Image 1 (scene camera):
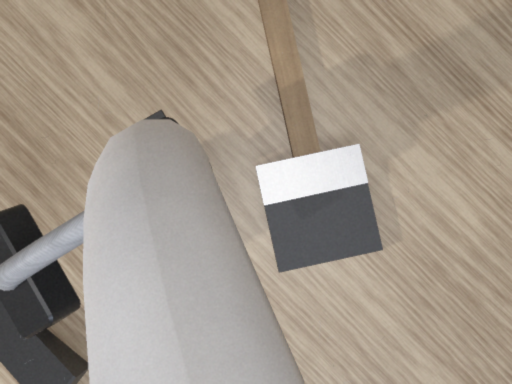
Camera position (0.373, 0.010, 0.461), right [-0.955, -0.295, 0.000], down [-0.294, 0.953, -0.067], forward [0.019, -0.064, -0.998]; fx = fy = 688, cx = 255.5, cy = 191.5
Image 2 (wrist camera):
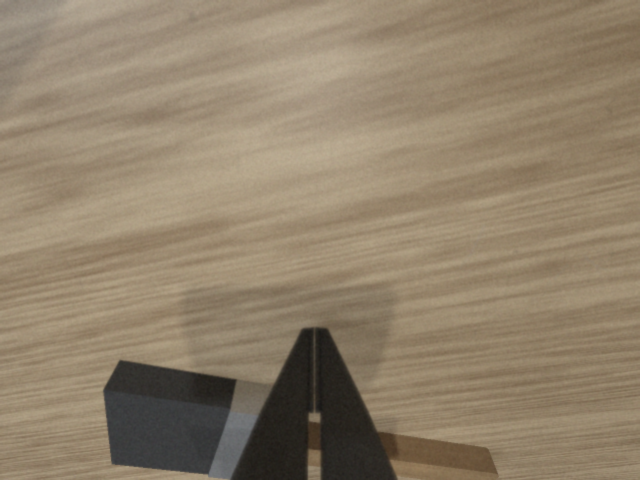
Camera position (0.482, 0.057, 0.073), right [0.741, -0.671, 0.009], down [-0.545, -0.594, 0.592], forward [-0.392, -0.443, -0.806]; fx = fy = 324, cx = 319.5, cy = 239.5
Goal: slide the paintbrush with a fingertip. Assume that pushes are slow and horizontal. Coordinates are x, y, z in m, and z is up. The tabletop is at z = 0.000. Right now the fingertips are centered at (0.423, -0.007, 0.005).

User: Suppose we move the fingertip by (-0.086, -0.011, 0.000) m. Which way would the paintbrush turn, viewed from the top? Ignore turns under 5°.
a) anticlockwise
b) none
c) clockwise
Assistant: a

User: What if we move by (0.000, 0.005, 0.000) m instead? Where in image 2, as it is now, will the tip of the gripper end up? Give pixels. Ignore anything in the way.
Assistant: (304, 324)

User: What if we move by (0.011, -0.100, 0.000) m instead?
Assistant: (482, 424)
